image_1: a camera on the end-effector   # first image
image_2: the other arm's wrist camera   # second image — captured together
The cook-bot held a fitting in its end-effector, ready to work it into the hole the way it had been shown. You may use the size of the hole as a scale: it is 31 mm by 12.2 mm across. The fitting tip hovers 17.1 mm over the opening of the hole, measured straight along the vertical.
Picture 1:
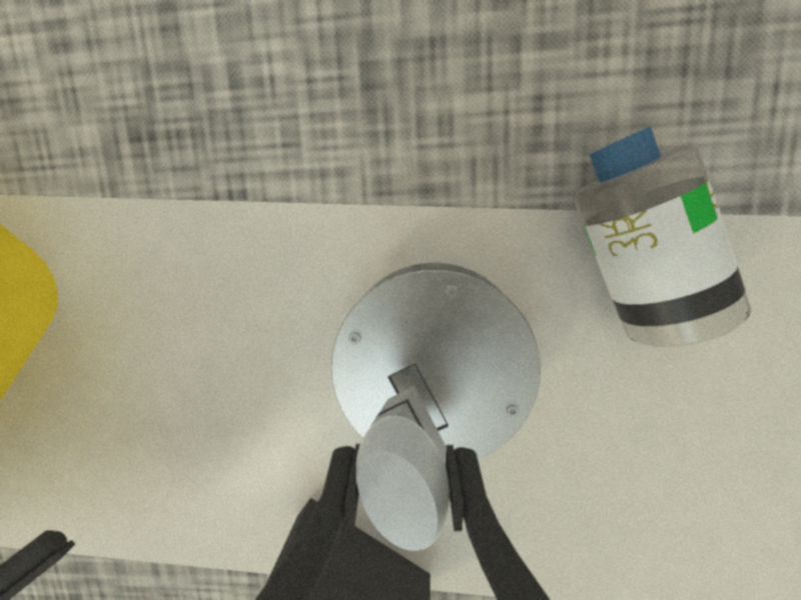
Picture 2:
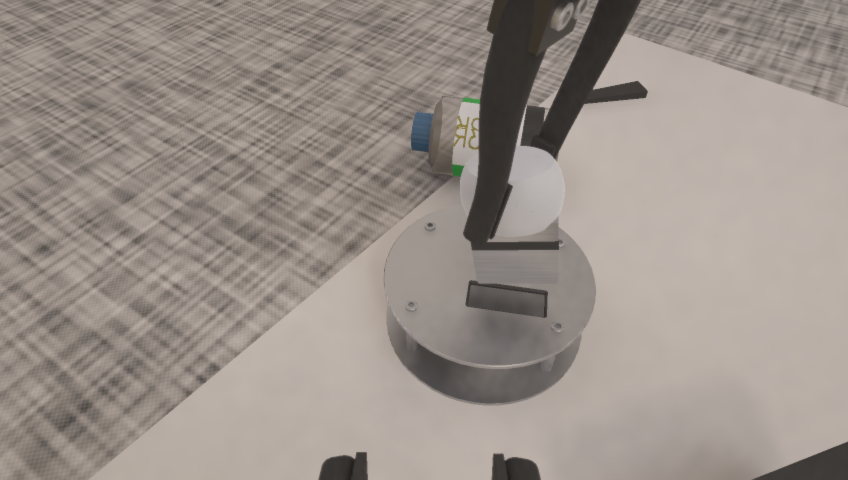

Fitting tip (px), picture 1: [419, 425]
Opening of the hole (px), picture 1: [418, 401]
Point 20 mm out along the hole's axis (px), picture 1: [416, 424]
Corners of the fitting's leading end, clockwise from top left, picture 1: [390, 399], [414, 386], [449, 453], [424, 464]
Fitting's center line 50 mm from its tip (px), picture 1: [399, 492]
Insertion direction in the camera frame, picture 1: [0.08, -0.20, 0.98]
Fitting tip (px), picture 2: [517, 272]
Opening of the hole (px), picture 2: [506, 298]
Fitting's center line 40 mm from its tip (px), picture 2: [511, 194]
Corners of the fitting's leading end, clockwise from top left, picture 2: [481, 261], [556, 261], [556, 283], [479, 283]
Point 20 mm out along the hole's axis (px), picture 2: [512, 266]
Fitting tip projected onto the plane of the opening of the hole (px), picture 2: [512, 299]
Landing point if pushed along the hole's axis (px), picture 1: [420, 405]
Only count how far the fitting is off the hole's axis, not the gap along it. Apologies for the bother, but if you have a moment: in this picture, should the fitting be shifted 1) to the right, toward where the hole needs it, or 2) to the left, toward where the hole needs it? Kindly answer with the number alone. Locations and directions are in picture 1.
2
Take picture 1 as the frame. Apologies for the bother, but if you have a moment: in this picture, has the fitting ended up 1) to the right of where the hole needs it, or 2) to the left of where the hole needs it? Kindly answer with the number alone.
1
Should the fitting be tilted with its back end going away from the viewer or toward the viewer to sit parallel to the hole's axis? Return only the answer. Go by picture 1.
Away
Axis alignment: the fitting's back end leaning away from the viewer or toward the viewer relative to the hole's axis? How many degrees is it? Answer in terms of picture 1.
Toward, 9°
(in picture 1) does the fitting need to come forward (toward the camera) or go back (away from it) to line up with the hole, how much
forward, 2 mm
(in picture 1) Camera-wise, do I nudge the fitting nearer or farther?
nearer
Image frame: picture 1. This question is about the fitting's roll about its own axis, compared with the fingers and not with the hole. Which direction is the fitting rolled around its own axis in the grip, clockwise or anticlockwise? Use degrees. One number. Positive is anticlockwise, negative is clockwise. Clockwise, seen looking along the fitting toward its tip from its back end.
29
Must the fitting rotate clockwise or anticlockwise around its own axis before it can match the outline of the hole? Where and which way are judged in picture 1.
Clockwise
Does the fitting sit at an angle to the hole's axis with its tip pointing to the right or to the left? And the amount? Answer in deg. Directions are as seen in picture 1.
Right, 5°
